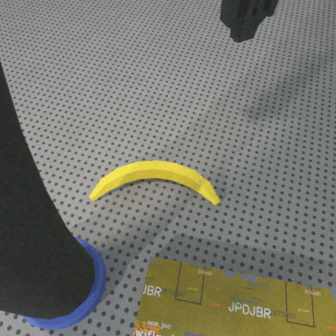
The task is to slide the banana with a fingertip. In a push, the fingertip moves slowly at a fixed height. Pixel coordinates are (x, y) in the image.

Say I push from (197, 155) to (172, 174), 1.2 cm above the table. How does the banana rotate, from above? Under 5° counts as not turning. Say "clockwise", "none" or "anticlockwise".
clockwise
